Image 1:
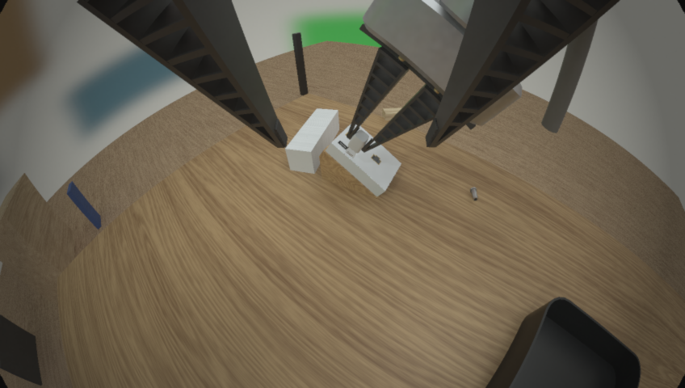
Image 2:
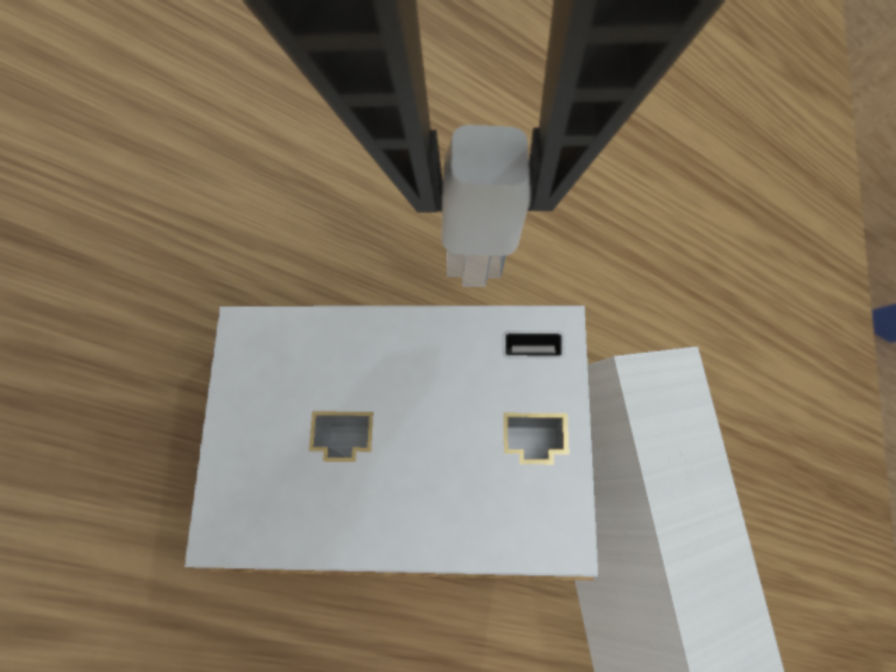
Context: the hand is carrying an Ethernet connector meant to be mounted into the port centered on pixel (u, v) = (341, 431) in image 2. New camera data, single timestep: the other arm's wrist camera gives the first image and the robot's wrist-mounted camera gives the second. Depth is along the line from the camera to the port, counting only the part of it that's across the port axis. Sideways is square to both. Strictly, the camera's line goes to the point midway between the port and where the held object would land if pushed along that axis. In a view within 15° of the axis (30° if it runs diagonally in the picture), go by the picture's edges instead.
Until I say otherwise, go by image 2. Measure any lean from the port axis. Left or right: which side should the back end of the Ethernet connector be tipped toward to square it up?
Left
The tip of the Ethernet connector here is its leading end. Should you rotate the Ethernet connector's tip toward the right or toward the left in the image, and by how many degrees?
Toward the right, 7.7°
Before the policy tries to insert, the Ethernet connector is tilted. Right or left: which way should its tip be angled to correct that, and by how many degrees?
Right, 7.7 degrees
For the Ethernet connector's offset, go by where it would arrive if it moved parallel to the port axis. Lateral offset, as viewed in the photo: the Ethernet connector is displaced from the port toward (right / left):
Right
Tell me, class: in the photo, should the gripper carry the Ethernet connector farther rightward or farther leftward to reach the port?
It should carry it farther leftward.
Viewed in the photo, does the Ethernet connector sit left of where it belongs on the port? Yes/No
No
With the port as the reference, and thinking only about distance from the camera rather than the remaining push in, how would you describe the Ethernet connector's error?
Further from the camera than the target
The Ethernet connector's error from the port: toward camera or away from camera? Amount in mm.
Away from camera, 19 mm.
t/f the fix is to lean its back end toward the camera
true
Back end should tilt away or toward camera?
toward
